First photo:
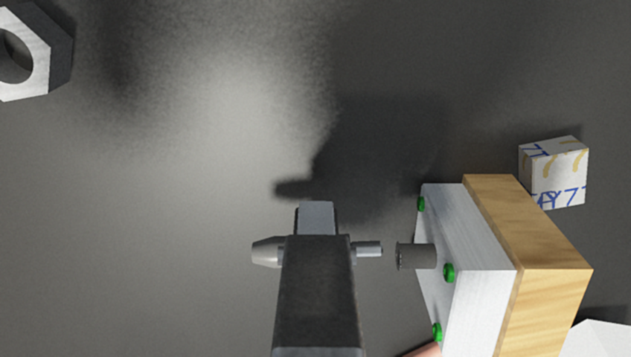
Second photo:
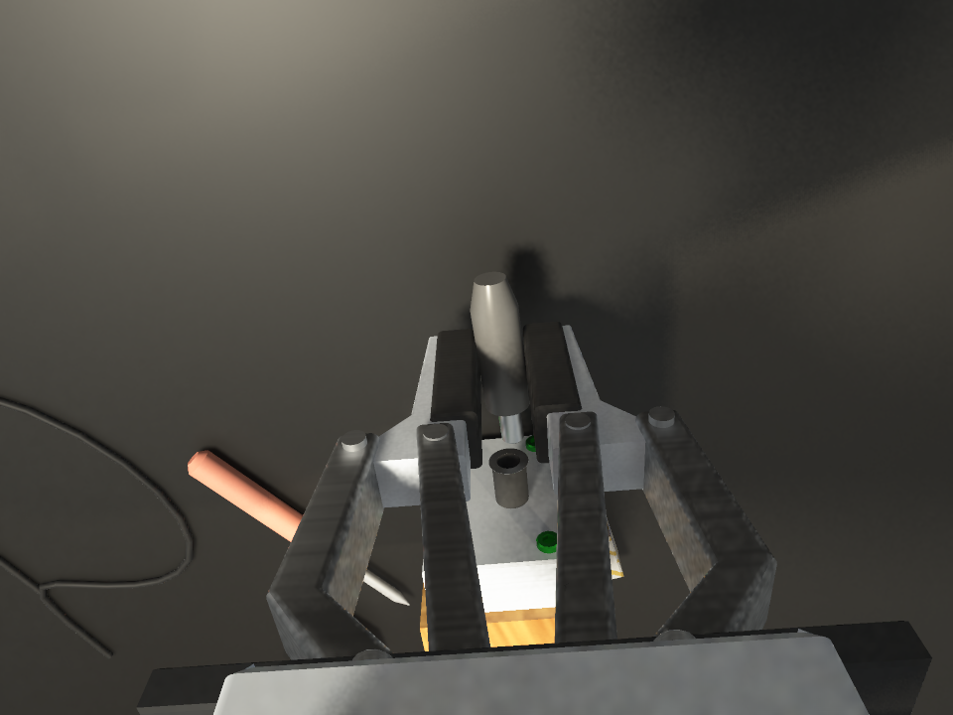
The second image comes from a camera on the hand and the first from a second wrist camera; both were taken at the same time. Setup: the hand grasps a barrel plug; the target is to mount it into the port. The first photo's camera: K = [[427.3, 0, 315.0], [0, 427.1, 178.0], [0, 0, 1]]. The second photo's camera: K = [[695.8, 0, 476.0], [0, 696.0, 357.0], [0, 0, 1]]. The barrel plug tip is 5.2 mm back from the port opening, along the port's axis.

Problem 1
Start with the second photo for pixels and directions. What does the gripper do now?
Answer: Tilt the barrel plug's back end 2° right, pivoting on its tip. Move the barrel plug 1.7 mm left and 1.9 mm towards the camera. Then slide it straight in.
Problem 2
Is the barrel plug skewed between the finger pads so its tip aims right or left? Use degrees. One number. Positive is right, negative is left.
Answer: 3
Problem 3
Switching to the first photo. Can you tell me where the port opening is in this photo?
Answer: (398, 256)
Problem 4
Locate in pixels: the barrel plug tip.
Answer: (382, 248)
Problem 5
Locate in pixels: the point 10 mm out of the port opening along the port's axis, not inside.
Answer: (368, 256)
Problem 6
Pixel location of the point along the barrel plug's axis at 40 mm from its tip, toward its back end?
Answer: (264, 252)
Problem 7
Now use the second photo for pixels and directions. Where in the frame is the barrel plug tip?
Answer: (513, 439)
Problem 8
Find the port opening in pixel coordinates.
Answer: (508, 460)
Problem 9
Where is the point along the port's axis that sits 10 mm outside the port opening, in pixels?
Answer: (505, 428)
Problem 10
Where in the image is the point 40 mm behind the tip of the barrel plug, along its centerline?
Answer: (492, 295)
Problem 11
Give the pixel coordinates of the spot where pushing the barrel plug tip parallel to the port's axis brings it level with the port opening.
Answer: (514, 455)
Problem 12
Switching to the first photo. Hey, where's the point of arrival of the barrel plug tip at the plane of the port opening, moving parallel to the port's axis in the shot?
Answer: (397, 248)
